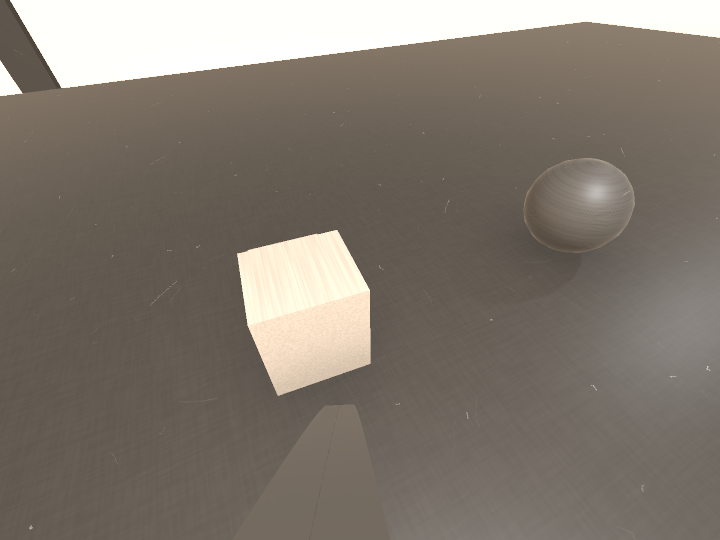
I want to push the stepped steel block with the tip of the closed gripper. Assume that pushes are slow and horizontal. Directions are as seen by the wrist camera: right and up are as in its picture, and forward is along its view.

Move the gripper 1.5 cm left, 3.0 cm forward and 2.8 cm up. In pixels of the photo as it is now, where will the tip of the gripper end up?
(313, 333)

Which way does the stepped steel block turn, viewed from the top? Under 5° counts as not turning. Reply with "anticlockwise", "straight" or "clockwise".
straight

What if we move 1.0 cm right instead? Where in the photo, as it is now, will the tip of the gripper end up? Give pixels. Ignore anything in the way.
(364, 415)
